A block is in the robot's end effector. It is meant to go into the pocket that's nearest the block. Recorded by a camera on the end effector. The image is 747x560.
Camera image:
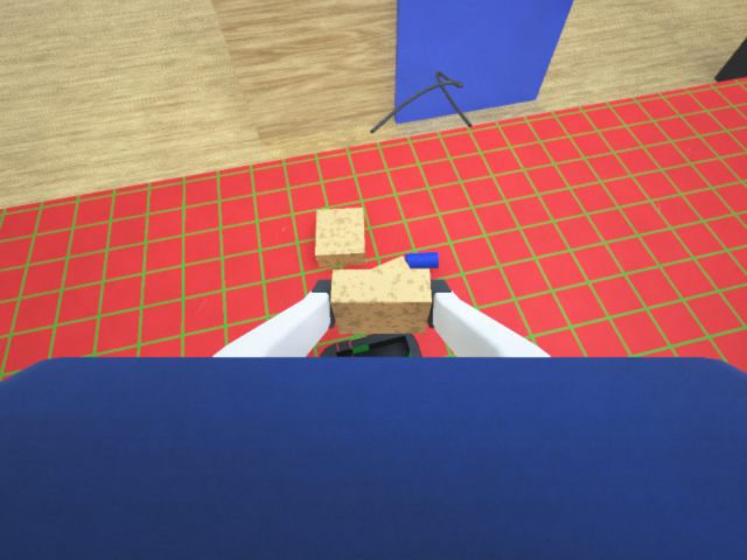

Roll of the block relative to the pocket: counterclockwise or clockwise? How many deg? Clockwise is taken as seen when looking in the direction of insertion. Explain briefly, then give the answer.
Across its bottom, its midline runs from [341, 319] to [422, 319]
Matched to the pocket, that would run from [342, 328] to [420, 309]
So it's rolled about 14° clockwise
So: Clockwise, 14°

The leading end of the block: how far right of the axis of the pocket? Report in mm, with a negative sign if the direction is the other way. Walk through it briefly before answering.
Bottom at [381, 319], pocket at [374, 356]
Gap along the axis ≈ 36.6 mm
Pushed straight in, it lands at [382, 346]
Its miss has a component of 8.6 px right
Scale that way ≈ 1.86 px/mm
Offset = 8.6 / 1.86 = 4.6 mm
So: 4.6

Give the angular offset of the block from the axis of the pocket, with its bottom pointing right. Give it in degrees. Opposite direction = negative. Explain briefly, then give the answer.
Bottom at [381, 319]
30 mm back along its center line: [381, 288]
If it were straight, that would be at [381, 288]
The difference has a component of 0.3 px left
At about 2.56 px/mm, that's 0.3 / 2.56 = 0.1 mm
Its back end leans asin(0.1 / 30) = 0° that way
So: 0

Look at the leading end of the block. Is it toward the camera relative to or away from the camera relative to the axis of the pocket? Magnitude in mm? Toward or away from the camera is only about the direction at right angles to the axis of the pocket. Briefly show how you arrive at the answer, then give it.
Bottom at [381, 319], pocket at [374, 356]
Gap along the axis ≈ 36.6 mm
Pushed straight in, it lands at [382, 346]
Its miss has a component of 10.1 px away from the camera
Scale that way ≈ 1.79 px/mm
Offset = 10.1 / 1.79 = 5.6 mm
So: Away, 5.6 mm
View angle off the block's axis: 23°
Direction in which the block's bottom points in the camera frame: [0.01, 0.48, 0.88]
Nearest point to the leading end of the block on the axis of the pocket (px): [372, 331]
